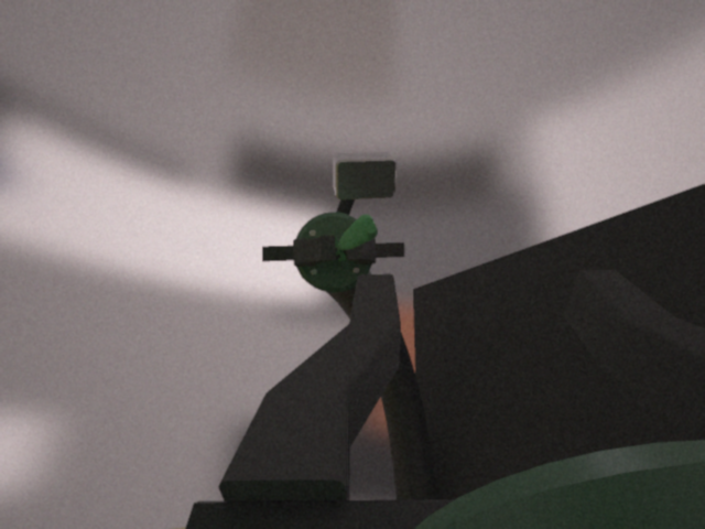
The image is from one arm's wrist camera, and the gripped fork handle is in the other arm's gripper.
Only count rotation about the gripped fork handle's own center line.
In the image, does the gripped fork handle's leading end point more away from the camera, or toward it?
toward
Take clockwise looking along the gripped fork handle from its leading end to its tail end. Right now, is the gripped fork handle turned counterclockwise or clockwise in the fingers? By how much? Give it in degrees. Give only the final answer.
counterclockwise, 23°
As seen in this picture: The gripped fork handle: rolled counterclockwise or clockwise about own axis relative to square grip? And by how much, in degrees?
counterclockwise, 23°
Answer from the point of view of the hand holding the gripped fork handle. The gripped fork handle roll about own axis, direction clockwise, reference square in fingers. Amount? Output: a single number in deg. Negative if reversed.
+23
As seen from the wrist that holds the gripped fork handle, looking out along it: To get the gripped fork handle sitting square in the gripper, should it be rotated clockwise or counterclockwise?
counterclockwise
